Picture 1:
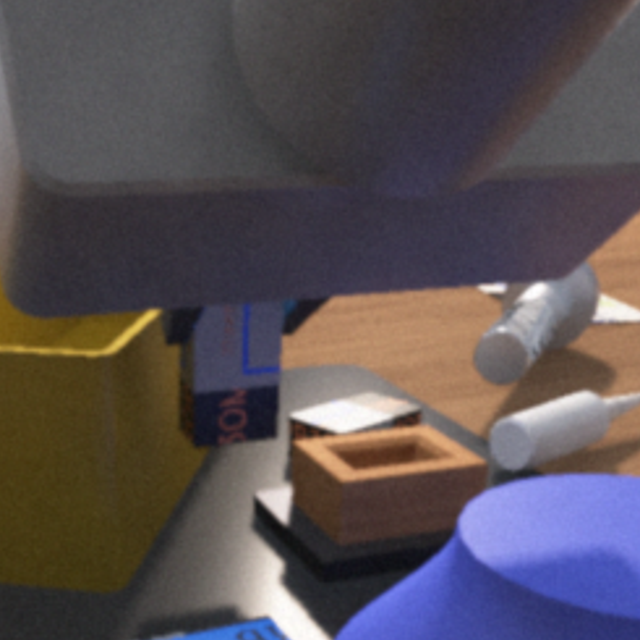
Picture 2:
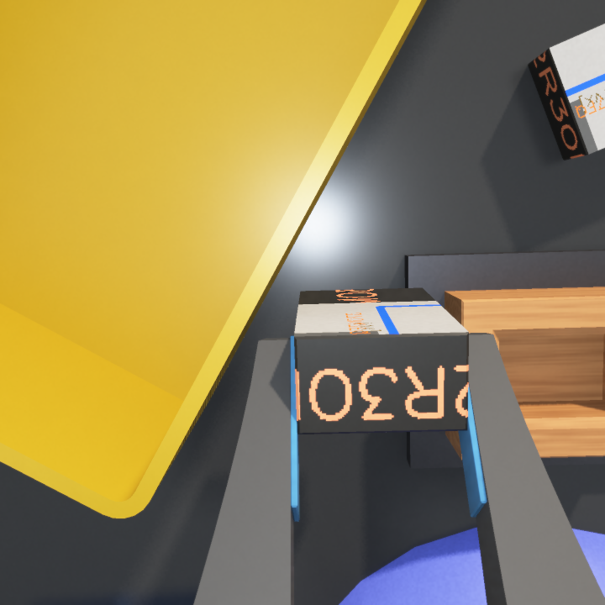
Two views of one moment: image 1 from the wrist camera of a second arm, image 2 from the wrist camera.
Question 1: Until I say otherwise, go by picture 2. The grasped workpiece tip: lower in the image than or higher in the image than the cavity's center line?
higher
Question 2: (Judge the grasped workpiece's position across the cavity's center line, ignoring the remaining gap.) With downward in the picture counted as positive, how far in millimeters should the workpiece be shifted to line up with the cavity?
+11.1 mm
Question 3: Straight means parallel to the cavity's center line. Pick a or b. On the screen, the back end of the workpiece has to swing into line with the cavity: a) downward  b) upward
b
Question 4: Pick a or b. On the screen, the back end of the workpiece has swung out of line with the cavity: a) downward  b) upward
a
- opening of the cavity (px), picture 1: [388, 451]
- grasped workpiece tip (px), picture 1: [228, 434]
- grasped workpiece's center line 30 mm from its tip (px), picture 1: [230, 316]
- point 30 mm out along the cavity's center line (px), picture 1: [396, 334]
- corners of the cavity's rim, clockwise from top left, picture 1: [330, 446], [416, 436], [447, 456], [357, 467]
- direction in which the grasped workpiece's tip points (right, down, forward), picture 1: [-0.02, 0.87, 0.50]
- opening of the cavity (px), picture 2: [567, 378]
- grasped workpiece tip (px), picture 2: [361, 324]
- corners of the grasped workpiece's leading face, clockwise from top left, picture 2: [300, 290], [421, 287], [421, 357], [302, 360]
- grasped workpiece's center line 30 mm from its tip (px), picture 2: [376, 368]
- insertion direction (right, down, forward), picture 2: [0.01, -0.12, 0.99]
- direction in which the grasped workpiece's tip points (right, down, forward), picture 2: [0.01, -0.18, 0.98]
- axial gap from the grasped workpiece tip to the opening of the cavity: 4.8 mm
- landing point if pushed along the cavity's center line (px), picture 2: [359, 320]
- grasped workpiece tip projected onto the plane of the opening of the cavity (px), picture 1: [227, 452]
